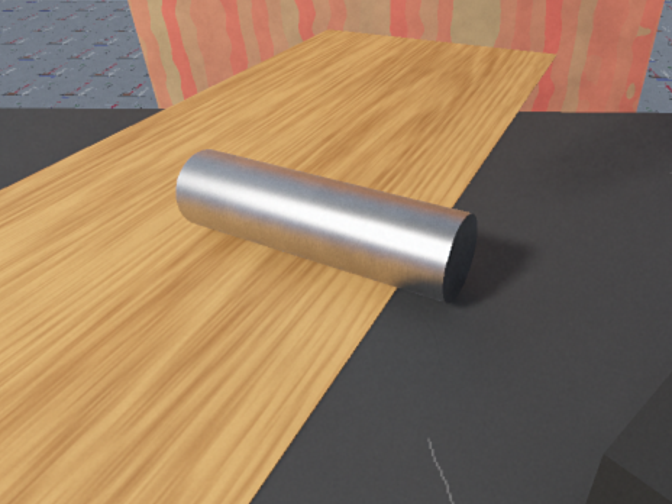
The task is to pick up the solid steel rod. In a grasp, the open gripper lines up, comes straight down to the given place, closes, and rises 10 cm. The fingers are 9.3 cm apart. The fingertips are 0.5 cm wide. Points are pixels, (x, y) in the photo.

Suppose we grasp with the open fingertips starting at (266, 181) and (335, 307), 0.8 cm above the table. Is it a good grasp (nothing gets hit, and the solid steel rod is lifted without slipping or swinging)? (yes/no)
no
